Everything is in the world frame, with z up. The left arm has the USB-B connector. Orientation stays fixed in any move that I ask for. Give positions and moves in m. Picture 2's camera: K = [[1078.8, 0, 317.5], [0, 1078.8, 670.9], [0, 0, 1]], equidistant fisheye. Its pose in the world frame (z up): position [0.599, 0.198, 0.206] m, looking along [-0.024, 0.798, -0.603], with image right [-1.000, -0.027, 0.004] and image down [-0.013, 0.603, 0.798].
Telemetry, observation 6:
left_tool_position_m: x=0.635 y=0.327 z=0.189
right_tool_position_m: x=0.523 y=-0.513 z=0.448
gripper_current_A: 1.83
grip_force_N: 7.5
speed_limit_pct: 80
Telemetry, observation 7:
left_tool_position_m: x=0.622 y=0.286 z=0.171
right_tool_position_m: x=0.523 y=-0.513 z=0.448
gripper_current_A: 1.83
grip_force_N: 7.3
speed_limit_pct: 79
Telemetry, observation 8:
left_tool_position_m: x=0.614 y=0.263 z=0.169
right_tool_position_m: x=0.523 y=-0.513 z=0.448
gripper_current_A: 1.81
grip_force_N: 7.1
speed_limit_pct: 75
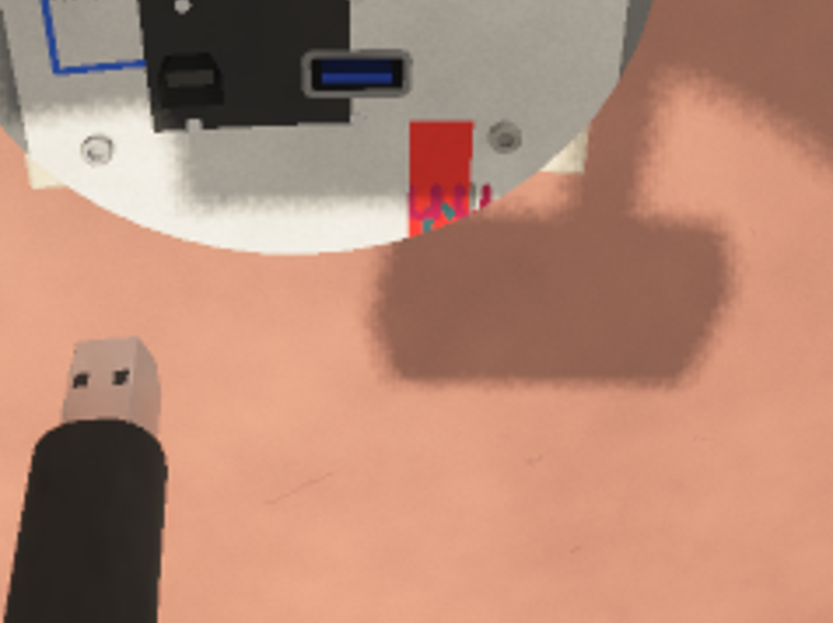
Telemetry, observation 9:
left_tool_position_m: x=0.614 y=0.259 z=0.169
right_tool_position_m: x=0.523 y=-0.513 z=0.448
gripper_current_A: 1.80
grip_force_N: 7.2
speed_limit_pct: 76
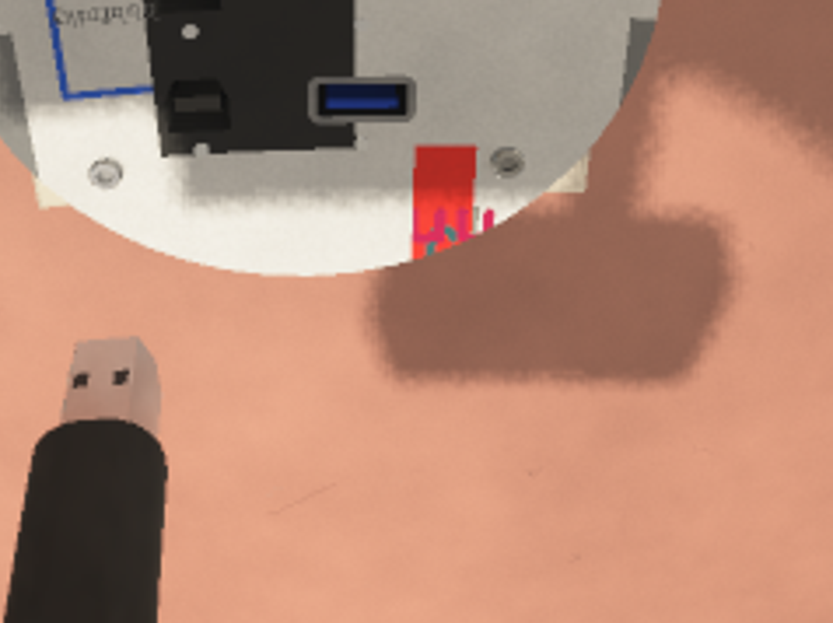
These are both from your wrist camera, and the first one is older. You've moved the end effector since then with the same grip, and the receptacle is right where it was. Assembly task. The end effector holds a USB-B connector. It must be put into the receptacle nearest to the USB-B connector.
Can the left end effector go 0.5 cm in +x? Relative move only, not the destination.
x=0.005 y=0.000 z=0.000
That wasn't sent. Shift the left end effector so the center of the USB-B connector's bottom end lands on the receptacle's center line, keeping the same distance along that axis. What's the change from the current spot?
x=-0.002 y=0.001 z=0.000
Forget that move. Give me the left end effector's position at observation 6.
x=0.635 y=0.327 z=0.189
